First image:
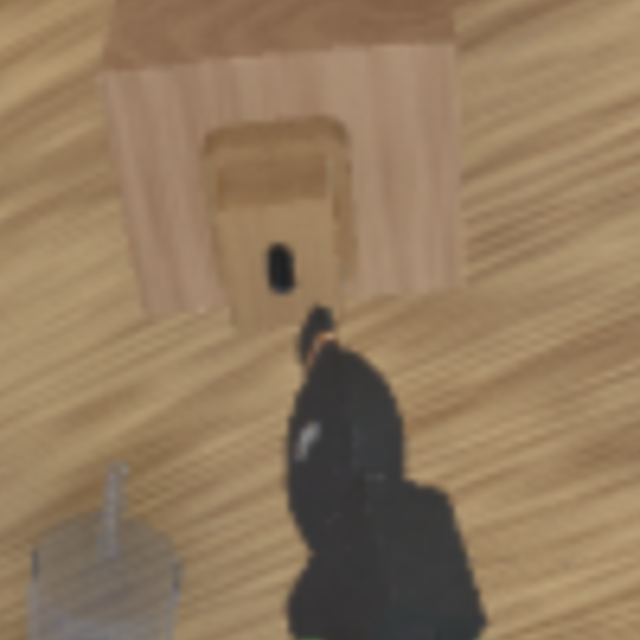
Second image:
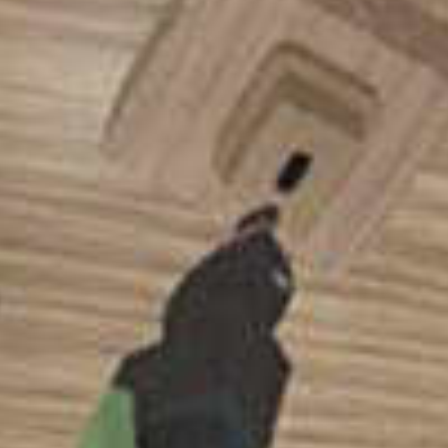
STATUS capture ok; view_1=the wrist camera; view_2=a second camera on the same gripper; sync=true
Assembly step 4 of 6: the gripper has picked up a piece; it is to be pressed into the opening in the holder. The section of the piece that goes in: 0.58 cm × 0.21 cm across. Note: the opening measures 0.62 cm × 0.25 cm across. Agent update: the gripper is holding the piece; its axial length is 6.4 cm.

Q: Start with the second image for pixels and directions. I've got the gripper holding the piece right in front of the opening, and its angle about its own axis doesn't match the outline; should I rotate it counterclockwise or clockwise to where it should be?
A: Rotate it 30° counterclockwise.
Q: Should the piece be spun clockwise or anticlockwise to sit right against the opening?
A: anticlockwise
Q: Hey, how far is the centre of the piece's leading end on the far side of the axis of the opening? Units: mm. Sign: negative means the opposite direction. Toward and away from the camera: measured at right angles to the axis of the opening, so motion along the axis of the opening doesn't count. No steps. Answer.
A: -0.2
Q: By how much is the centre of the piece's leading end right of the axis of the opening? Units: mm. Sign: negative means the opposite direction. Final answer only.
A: -3.6
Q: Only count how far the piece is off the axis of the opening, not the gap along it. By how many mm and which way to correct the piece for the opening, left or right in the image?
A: 3.6 mm right
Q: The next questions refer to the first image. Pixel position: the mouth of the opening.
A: (280, 269)
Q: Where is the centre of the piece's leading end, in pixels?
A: (311, 322)
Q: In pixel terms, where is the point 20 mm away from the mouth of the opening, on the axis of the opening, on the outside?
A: (280, 386)
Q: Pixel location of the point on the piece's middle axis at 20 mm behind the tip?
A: (340, 446)
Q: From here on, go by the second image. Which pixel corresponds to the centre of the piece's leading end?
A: (260, 213)
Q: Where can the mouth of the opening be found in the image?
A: (293, 172)
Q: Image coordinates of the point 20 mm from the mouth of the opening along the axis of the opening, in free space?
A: (289, 250)
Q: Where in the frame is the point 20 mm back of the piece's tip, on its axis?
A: (230, 295)
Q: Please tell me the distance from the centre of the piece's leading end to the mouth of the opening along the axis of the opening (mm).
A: 12.0
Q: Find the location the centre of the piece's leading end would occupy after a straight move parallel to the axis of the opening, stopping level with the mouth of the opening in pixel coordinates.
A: (264, 168)
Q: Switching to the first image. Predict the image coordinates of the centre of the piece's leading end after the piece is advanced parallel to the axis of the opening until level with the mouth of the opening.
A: (310, 255)
